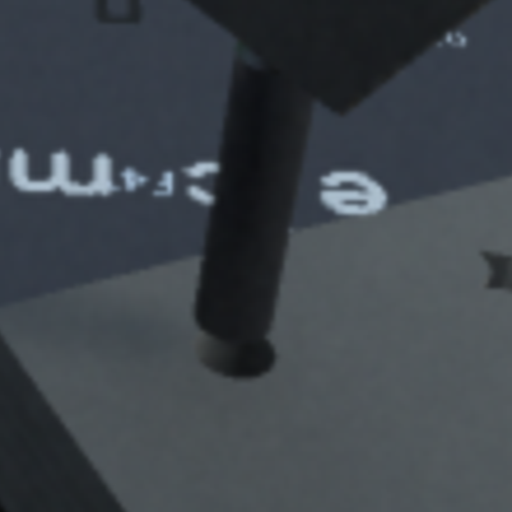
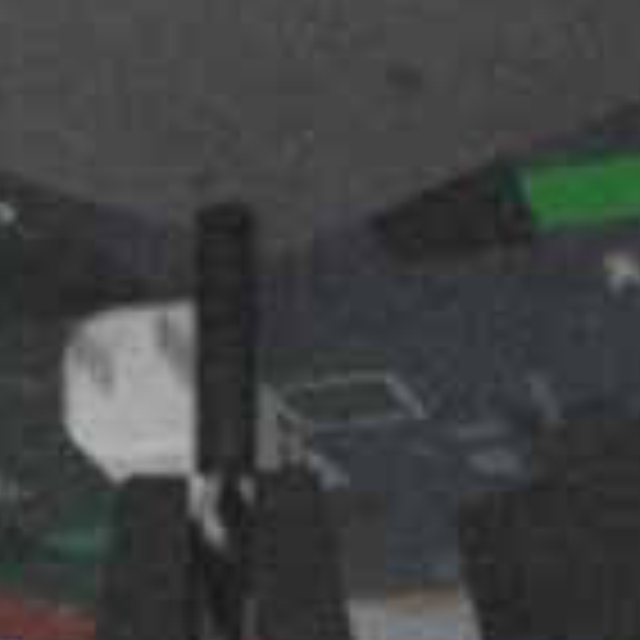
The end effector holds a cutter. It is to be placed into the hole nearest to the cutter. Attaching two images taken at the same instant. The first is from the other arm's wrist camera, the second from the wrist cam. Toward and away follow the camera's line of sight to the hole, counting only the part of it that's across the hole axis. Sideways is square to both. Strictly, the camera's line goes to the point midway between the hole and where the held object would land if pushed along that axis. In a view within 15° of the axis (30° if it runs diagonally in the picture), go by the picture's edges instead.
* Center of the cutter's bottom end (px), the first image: (231, 323)
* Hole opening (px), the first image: (234, 351)
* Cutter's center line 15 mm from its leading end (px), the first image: (255, 190)
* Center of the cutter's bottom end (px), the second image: (225, 211)
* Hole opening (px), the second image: (224, 182)
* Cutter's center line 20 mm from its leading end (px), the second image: (225, 385)
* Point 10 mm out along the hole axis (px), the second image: (225, 266)
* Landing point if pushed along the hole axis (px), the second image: (224, 185)
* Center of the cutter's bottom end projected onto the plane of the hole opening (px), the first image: (226, 348)

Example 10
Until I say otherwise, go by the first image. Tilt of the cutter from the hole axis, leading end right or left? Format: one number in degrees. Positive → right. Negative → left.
1

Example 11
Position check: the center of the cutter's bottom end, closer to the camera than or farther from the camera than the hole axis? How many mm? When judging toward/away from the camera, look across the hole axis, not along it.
0.1 mm farther

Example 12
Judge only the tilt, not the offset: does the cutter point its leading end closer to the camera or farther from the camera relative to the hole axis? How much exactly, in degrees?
1° closer

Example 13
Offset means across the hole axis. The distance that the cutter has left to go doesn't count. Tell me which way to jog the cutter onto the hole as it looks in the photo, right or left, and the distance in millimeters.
Right, 0.7 millimeters

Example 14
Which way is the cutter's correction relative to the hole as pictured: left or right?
Right
